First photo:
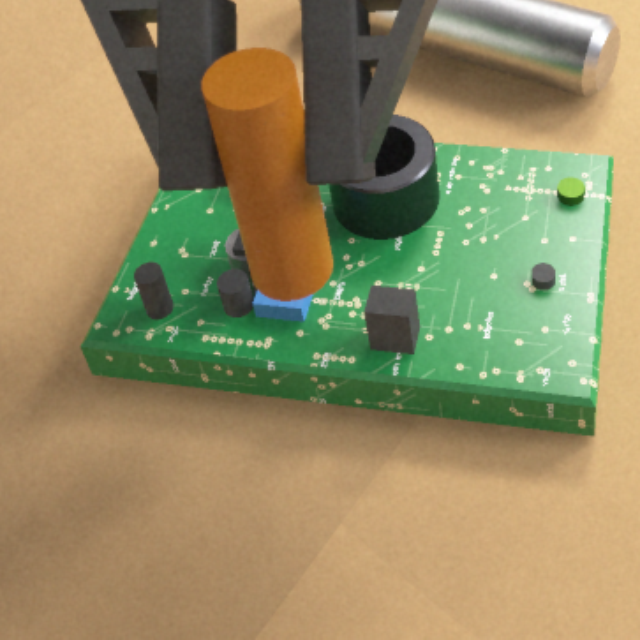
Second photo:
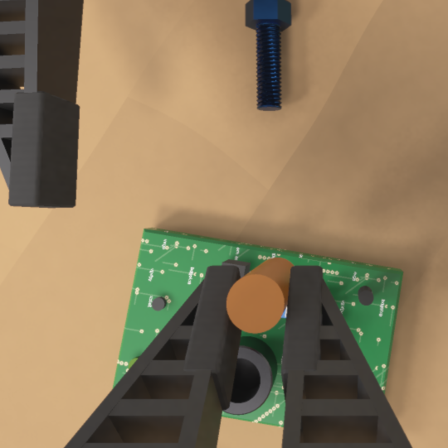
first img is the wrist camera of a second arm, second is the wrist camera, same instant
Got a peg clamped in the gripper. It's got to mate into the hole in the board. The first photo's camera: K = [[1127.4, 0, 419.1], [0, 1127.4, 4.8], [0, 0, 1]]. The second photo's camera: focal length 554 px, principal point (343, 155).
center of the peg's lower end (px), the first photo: (292, 267)
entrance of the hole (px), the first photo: (379, 150)
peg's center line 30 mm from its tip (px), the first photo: (257, 113)
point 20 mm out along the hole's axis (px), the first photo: (365, 57)
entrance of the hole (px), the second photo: (238, 380)
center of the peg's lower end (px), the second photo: (276, 279)
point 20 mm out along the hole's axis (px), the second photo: (222, 407)
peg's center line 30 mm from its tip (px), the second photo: (259, 298)
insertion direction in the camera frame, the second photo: [0.00, 0.09, 1.00]
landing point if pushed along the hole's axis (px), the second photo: (278, 277)
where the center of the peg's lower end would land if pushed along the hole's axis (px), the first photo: (297, 288)
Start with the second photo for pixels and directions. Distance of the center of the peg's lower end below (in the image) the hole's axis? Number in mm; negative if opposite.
-27.5
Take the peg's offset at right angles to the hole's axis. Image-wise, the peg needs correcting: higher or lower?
Lower
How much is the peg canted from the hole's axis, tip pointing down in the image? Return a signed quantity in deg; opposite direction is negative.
0
